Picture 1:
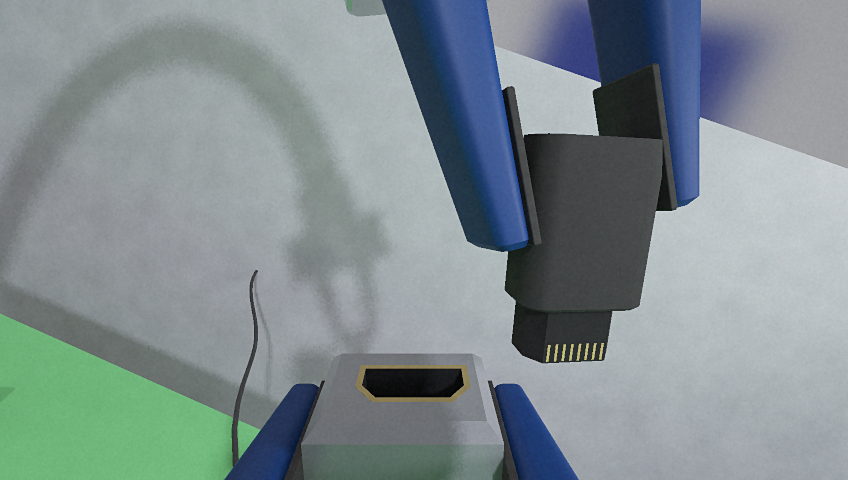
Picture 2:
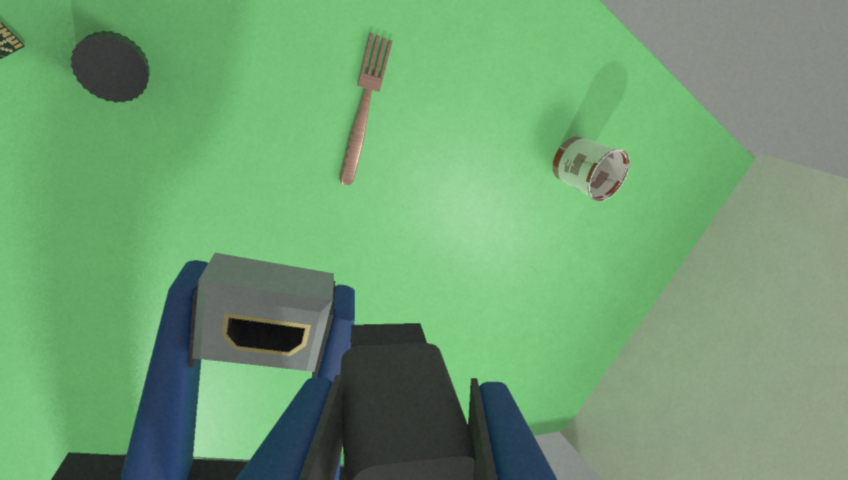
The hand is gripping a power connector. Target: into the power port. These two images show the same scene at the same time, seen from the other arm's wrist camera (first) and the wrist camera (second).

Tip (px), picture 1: [562, 352]
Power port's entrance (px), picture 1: [413, 382]
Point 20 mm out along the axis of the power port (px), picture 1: [412, 283]
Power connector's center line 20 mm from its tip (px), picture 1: [574, 257]
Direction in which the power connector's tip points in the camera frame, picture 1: [-0.05, 0.98, 0.22]
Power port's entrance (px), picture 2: [265, 336]
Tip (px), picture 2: [385, 336]
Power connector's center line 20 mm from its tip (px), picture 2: [396, 391]
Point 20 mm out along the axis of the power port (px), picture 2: [249, 396]
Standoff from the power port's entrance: 2.2 mm
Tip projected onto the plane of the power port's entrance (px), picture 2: [384, 331]
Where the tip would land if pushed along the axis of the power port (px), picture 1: [561, 361]
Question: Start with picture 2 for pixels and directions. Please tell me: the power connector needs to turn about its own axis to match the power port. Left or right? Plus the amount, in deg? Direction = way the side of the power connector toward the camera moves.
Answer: Right, 10°
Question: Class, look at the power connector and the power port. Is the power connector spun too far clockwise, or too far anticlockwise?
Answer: anticlockwise
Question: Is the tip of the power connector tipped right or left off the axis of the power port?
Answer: Left
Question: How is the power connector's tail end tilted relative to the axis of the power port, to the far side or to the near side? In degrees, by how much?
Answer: Near side, 3°
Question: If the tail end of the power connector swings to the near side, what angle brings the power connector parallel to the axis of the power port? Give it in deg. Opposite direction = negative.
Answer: -3
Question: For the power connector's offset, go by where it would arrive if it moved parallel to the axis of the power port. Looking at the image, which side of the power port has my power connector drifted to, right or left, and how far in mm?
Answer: Right, 31.2 mm
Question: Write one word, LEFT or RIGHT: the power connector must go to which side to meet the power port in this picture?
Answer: LEFT
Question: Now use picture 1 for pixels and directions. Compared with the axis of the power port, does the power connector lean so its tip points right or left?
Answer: Left
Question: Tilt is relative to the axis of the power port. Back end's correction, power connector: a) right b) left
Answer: b
